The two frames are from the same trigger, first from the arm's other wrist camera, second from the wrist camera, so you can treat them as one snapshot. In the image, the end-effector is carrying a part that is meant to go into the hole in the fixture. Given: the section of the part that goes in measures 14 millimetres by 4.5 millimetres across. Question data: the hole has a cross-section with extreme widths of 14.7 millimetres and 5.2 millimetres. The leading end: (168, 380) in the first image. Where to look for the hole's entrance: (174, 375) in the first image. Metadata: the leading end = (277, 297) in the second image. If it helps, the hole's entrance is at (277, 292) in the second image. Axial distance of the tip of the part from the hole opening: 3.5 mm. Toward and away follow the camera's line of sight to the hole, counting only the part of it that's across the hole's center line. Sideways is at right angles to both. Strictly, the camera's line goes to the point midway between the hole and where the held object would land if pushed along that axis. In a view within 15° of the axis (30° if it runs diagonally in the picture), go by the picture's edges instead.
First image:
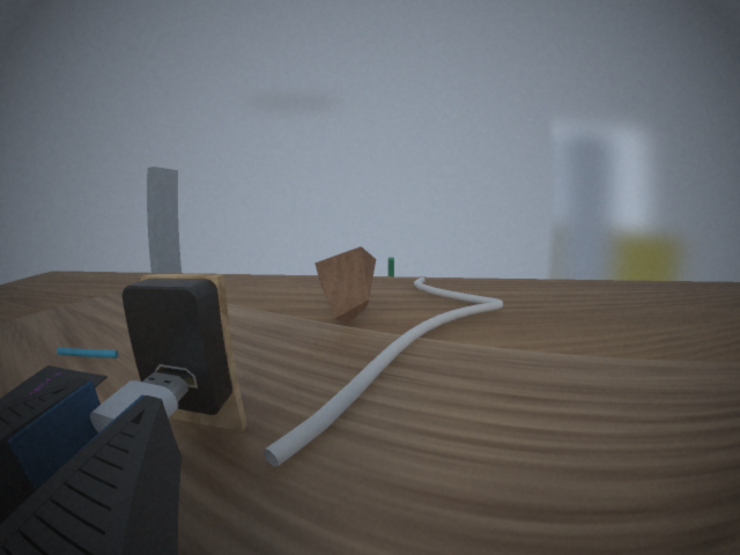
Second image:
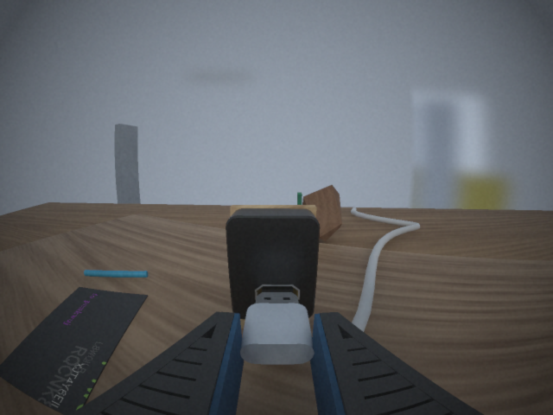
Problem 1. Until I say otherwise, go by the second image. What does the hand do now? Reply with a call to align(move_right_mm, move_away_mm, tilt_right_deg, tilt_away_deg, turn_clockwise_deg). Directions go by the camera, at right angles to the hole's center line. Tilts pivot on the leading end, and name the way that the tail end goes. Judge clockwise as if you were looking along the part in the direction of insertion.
align(0.2, 0.1, 0, 0, 0)
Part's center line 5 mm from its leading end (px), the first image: (159, 388)
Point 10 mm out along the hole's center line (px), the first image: (157, 391)
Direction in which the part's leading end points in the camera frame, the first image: [-0.01, -0.19, 0.98]
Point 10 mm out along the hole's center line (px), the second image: (277, 308)
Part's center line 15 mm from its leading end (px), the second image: (277, 324)
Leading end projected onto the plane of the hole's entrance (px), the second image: (277, 292)
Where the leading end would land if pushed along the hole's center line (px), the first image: (174, 375)
